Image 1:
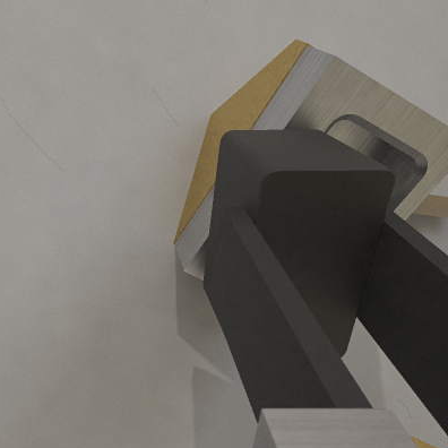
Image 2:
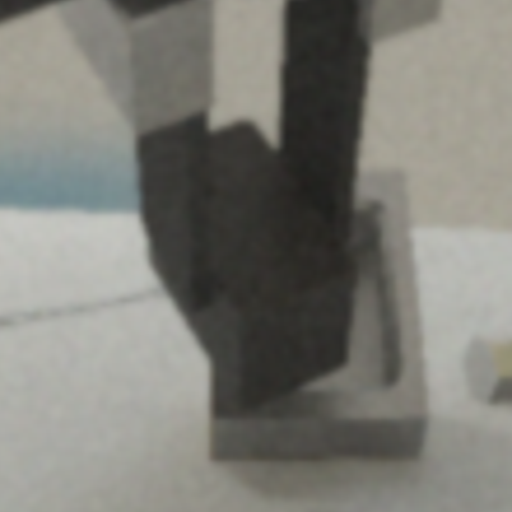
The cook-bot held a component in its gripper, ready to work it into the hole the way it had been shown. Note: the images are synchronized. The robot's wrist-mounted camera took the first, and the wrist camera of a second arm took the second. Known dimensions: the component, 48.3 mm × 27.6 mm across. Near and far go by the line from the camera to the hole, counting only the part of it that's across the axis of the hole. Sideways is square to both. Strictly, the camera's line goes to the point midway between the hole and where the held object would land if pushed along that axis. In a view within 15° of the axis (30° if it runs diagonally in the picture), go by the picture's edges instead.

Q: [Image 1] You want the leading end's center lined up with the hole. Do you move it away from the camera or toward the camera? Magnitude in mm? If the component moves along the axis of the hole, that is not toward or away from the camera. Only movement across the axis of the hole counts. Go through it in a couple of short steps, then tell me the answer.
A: Image 1: leading end at (259, 216), hole at (324, 217)
Image 2: leading end at (245, 309), hole at (325, 290)
Let g be the gap along the axis, d the offset away from image 1's camera, and s the offset to the right in image 1
s ≈ -13.2 mm
In image 1 it looks -11.1 mm out along the axis: 0.56 g + 0.83 d + 0.06 s = -11.1
In image 2 it looks -6.2 mm out along the axis: 0.56 g - 0.17 d + 0.81 s = -6.2
Solving: g = 3.5 mm, d = -14.8 mm
=> Away, 14.8 mm
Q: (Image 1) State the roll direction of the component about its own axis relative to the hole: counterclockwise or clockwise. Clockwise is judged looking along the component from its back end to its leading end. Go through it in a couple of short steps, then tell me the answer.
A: Across its leading end, its midline runs from (212, 217) to (307, 216)
Matched to the hole, that would run from (219, 196) to (298, 236)
So it's rolled about 27° counterclockwise
=> Counterclockwise
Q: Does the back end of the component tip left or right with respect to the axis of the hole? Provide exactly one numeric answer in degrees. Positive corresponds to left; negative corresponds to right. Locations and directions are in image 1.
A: -3
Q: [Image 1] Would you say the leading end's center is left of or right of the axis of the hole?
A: Left
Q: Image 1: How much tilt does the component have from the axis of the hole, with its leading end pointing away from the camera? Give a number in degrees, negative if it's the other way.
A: 1
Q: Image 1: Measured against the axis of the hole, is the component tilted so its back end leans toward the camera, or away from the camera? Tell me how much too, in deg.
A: Toward, 1 deg
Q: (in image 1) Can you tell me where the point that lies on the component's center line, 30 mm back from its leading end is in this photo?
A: (301, 266)
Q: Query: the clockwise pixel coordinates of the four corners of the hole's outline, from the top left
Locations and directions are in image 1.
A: (344, 116), (425, 165), (308, 300), (233, 264)
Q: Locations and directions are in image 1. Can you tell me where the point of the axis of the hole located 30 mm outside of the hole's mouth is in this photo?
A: (374, 270)
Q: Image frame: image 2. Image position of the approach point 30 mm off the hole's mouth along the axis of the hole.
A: (333, 210)
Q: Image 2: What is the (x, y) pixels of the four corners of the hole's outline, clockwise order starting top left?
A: (260, 204), (379, 204), (395, 382), (265, 383)
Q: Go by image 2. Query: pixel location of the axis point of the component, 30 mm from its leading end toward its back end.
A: (246, 224)
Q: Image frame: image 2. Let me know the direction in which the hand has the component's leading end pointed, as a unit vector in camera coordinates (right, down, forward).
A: [0.02, 0.55, 0.83]
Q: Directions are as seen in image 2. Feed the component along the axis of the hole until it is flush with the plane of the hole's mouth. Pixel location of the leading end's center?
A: (245, 318)
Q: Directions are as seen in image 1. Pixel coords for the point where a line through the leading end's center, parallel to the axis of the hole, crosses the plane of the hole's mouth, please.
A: (256, 211)
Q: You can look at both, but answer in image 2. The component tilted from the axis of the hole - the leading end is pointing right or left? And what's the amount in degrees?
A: 0 deg
